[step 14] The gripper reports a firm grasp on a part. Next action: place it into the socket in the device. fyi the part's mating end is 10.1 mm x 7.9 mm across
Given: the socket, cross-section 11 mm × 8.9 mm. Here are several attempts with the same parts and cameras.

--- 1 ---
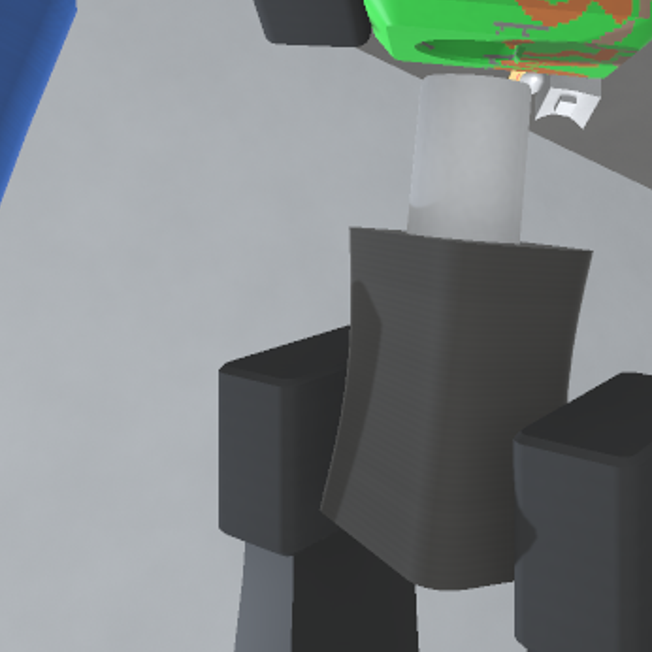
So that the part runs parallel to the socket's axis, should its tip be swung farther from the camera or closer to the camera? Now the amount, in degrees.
0 degrees

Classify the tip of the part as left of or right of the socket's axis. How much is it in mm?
0 mm

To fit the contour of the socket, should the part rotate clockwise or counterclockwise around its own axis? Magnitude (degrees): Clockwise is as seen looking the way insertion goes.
30 degrees counterclockwise
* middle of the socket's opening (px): [480, 52]

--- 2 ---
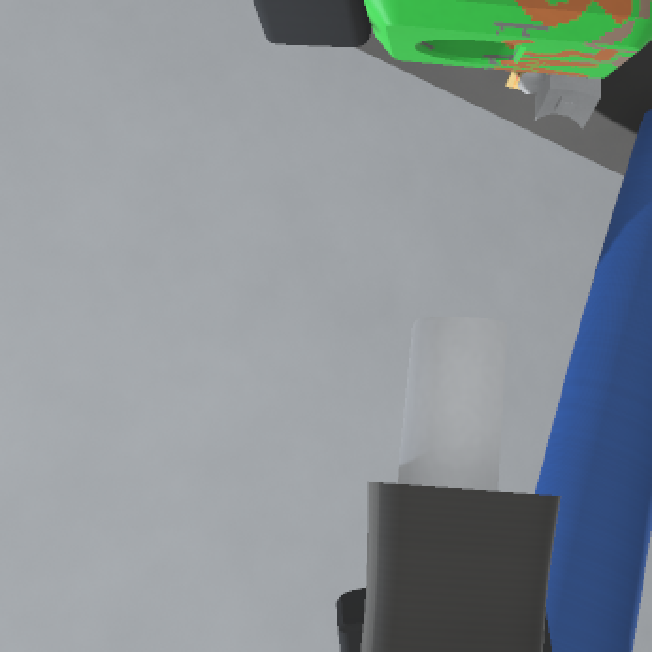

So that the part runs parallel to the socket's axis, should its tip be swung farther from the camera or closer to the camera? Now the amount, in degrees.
15 degrees closer

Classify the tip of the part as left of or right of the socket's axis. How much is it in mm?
1 mm right

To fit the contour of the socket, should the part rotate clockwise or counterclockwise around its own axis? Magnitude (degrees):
5 degrees counterclockwise
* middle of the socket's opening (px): [480, 52]

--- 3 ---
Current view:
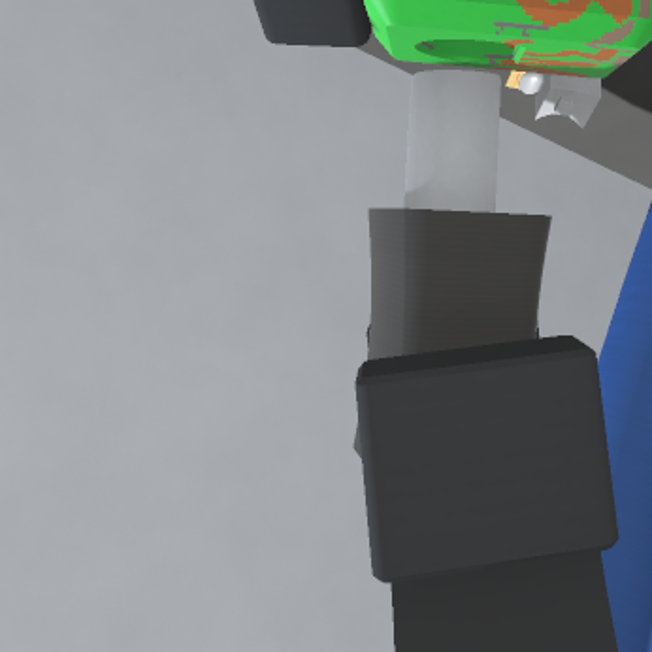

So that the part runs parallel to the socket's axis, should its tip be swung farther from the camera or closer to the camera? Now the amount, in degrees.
0 degrees

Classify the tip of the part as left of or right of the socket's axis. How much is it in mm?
2 mm left

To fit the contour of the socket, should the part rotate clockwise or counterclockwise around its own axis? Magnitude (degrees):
16 degrees counterclockwise
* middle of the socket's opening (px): [480, 52]

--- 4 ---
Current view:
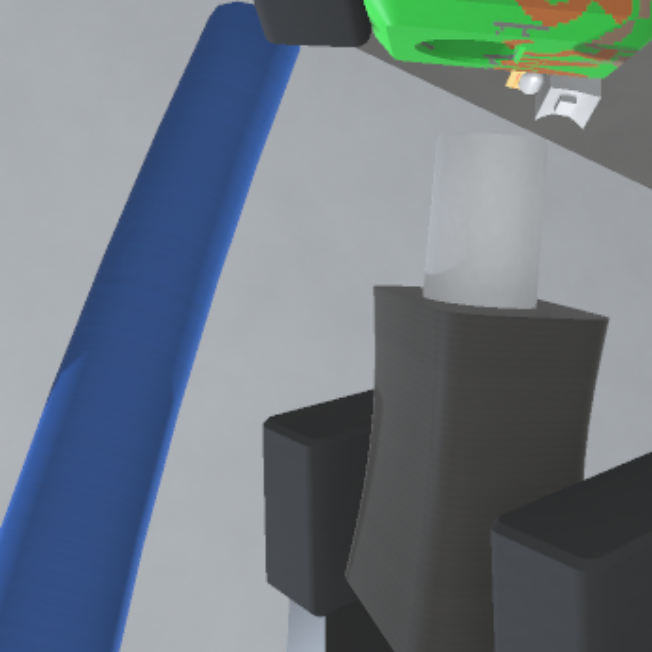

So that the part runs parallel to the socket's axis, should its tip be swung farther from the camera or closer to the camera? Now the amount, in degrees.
0 degrees

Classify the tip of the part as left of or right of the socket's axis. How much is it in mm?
2 mm right

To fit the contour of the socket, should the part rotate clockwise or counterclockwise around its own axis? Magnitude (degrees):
20 degrees counterclockwise
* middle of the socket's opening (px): [480, 52]

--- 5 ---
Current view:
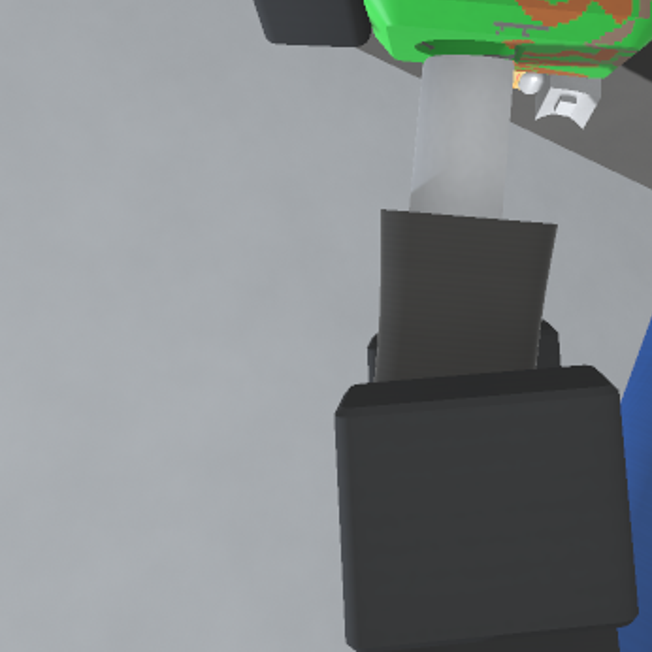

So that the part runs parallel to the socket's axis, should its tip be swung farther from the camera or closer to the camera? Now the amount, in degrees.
0 degrees

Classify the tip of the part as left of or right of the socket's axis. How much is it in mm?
0 mm

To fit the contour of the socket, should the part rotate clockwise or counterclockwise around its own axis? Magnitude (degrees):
0 degrees
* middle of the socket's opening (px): [480, 52]
